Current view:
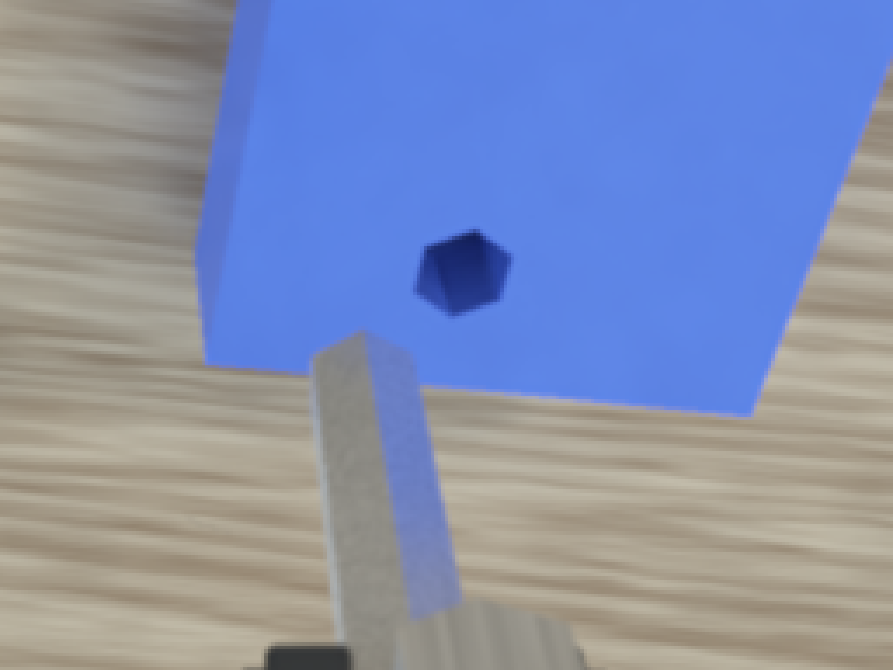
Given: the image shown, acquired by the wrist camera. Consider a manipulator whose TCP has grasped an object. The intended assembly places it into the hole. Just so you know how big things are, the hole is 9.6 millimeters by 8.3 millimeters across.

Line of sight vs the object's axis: 30°
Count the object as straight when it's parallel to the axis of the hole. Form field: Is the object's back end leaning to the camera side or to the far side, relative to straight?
The back end leans 5° to the camera side.
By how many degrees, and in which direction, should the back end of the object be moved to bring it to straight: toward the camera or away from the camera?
5°, away from the camera
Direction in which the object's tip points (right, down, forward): [-0.01, -0.56, 0.83]
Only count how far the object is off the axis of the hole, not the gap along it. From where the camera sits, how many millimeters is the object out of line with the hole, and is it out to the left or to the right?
11 mm, to the left
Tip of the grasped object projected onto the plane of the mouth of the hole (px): (328, 222)
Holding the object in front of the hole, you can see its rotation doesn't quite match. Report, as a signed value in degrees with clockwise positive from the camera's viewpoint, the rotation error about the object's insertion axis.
-9 degrees
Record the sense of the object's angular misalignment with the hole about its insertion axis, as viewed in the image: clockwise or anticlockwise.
anticlockwise
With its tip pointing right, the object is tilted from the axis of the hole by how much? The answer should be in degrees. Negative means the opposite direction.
+1
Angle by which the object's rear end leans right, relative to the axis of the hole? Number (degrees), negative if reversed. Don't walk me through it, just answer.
-1
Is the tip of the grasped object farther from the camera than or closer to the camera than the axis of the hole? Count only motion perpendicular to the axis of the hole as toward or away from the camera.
Closer
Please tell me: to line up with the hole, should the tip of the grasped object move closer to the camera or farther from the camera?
Farther
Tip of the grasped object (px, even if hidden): (360, 376)
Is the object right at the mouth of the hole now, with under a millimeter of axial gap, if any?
No
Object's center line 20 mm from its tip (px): (382, 512)
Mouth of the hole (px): (463, 274)
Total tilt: 5°
